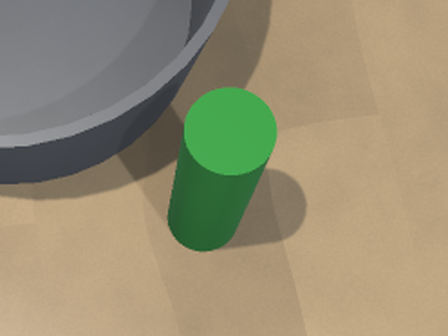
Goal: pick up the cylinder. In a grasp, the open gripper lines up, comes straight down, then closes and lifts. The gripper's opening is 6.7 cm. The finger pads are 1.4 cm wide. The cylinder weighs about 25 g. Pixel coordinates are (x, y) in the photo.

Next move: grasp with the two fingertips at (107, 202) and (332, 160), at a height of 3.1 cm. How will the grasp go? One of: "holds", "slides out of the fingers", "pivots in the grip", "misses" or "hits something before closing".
holds
